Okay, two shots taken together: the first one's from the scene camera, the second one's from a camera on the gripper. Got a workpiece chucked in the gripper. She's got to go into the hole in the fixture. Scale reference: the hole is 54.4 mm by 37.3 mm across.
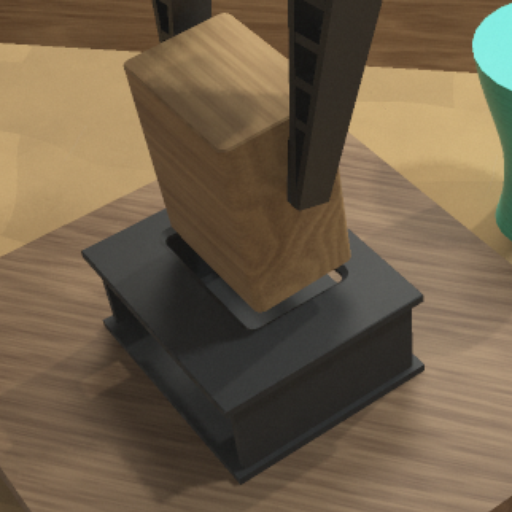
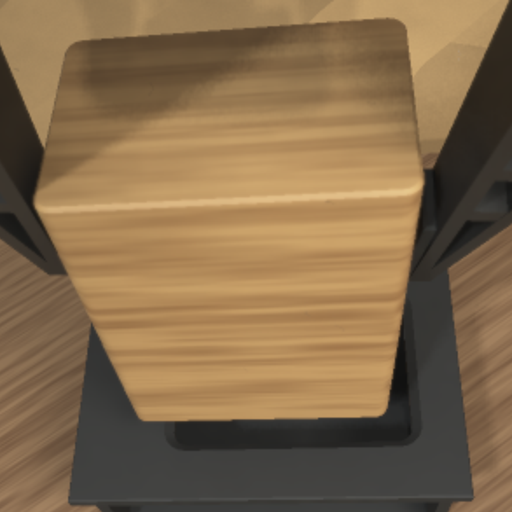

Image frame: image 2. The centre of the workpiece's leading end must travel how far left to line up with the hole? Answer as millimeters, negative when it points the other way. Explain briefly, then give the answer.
Leading end at (261, 347), hole at (290, 367)
Gap along the axis ≈ 10.4 mm
Pushed straight in, it lands at (264, 370)
Its miss has a component of 25.6 px left
Scale that way ≈ 4.24 px/mm
Offset = 25.6 / 4.24 = 6.0 mm
So: -6.0
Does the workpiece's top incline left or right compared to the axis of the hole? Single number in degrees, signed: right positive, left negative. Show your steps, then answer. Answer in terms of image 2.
Leading end at (261, 347)
50 mm back along its center line: (237, 179)
If it were straight, that would be at (235, 191)
The difference has a component of 4.0 px right
At about 6.18 px/mm, that's 4.0 / 6.18 = 0.6 mm
Its top leans asin(0.6 / 50) = 1° that way, so its leading end points left
So: 1
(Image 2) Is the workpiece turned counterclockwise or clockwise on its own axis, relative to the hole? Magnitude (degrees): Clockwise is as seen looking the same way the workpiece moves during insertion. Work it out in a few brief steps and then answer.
Across its leading end, its midline runs from (146, 351) to (380, 344)
Matched to the hole, that would run from (146, 351) to (380, 344)
So it's rolled about 0°
So: 0 deg
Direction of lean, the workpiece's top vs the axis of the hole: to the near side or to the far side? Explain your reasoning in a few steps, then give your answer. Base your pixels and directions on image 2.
Leading end at (261, 347)
50 mm back along its center line: (237, 179)
If it were straight, that would be at (235, 191)
The difference has a component of 11.0 px to the far side
At about 4.74 px/mm, that's 11.0 / 4.74 = 2.3 mm
Its top leans asin(2.3 / 50) = 3° that way, so its leading end points to the near side
So: Far side
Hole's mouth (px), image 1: (251, 255)
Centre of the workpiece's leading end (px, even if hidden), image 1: (259, 241)
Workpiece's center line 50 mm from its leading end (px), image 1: (232, 117)
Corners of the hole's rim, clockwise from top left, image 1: (161, 236), (253, 188), (346, 274), (250, 328)
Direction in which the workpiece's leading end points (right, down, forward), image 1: [0.08, 0.62, 0.78]
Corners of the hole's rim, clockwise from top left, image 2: (181, 305), (402, 296), (413, 437), (171, 442)
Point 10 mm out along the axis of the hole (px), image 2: (288, 346)
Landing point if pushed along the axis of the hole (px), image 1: (263, 264)
